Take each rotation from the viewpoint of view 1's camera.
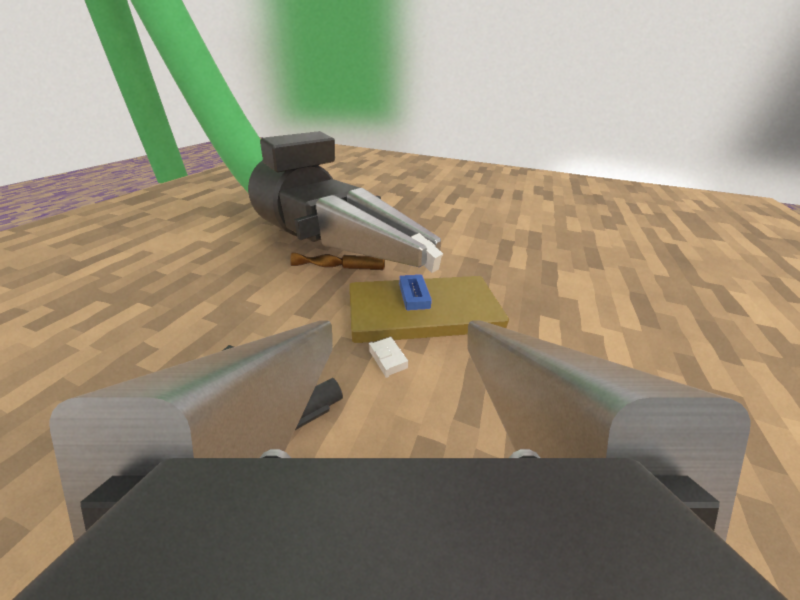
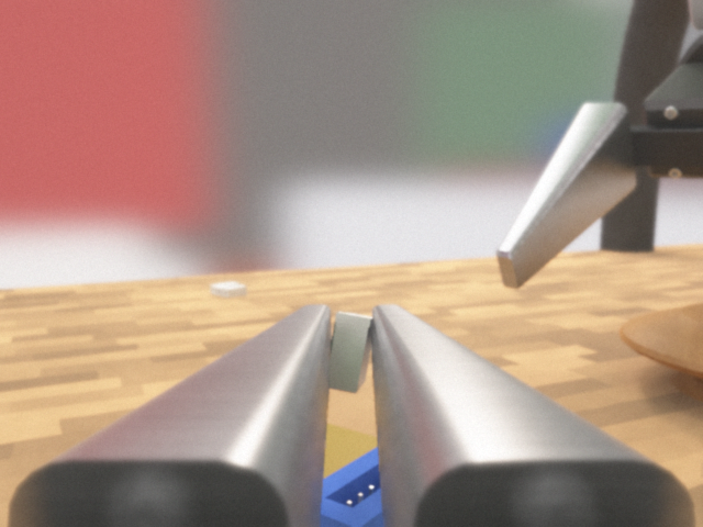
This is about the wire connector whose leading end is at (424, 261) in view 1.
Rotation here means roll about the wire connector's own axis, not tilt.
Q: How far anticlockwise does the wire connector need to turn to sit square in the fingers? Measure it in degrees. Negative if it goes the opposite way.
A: 6
